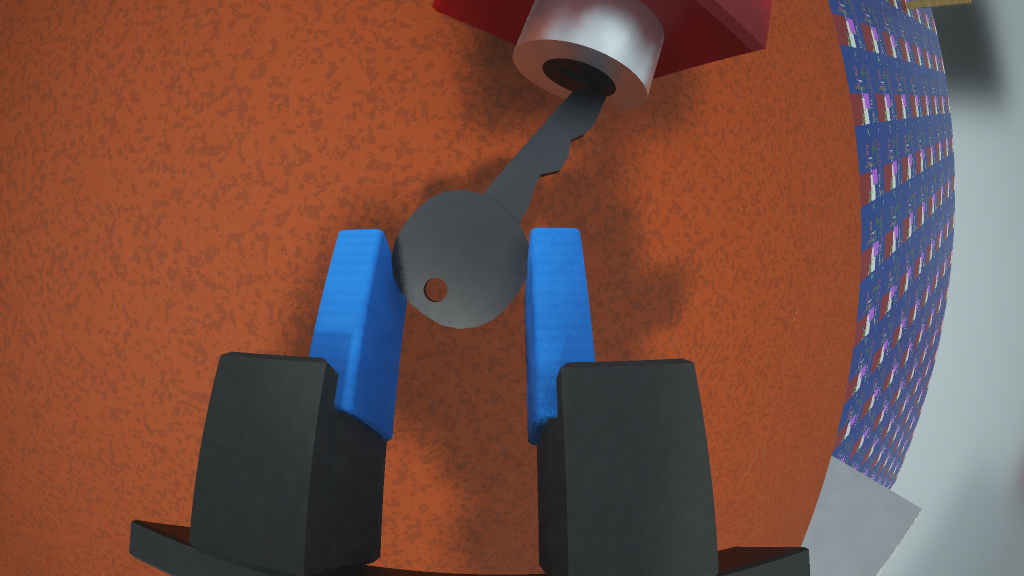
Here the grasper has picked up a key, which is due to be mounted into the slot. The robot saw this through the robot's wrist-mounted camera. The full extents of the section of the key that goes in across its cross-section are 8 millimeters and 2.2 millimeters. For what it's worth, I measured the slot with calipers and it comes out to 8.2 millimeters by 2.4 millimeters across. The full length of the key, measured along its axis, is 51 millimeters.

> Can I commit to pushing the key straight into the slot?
Not yet. Tilt the key's tail end 19° to the right and 9° away from the viewer, pivoting on its leading end. Turn it 18° clockwise, as seen from its tail end. Shift the key 4.5 mm to the left and 2.6 mm toward the viewer. Then push it straight in.

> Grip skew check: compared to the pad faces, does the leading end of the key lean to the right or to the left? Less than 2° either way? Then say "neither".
Right
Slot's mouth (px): (579, 78)
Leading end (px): (599, 94)
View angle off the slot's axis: 65°
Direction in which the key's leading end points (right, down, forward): [0.62, -0.78, 0.04]
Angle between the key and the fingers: 47°
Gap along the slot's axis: 0.7 mm
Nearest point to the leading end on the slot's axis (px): (577, 81)
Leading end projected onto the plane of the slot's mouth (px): (600, 91)
